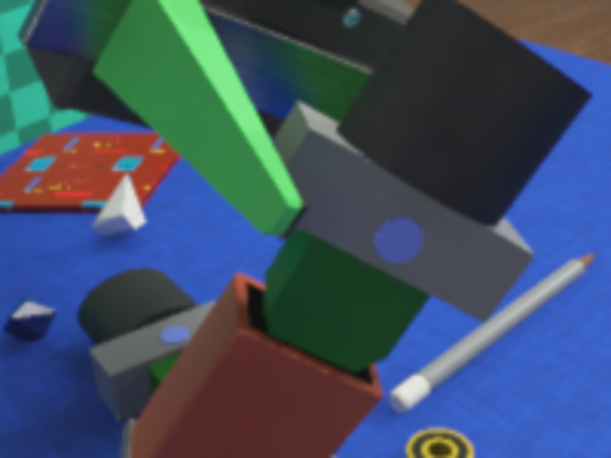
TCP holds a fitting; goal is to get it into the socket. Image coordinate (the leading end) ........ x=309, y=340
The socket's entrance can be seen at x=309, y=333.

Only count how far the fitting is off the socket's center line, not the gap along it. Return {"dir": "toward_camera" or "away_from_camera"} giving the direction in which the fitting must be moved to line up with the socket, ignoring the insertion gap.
{"dir": "away_from_camera"}

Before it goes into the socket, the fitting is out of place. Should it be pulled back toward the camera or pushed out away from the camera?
Pushed out

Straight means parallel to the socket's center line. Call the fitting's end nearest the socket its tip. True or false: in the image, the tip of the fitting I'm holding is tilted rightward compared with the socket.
True

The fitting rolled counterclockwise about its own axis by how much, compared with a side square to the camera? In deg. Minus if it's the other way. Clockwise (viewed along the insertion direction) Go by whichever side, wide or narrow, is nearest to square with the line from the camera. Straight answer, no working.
23

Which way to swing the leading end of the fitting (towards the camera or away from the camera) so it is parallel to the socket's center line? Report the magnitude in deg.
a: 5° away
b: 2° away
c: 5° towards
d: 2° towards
a

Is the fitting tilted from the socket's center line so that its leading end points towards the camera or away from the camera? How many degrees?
towards, 5°

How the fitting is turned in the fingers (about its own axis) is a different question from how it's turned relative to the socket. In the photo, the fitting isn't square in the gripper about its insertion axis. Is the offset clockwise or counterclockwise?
Clockwise
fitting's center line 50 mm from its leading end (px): x=430, y=160
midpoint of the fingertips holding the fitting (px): x=400, y=249
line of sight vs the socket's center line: 64°
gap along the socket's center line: 1.1 mm
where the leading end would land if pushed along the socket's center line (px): x=306, y=343
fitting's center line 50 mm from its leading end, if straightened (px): x=442, y=172
